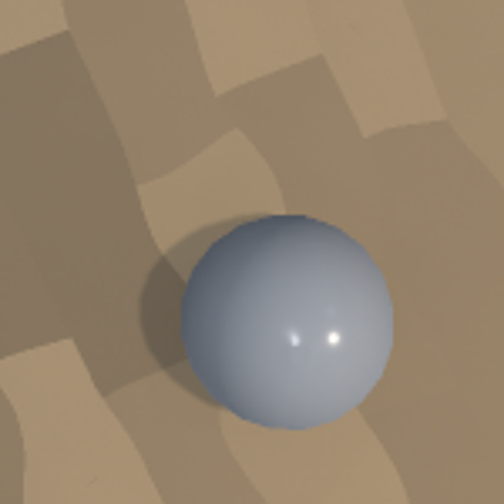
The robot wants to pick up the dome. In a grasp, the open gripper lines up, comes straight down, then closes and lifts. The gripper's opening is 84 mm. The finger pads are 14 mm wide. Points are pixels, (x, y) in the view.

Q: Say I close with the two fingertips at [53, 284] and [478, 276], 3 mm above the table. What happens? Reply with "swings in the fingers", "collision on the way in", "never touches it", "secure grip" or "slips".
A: secure grip
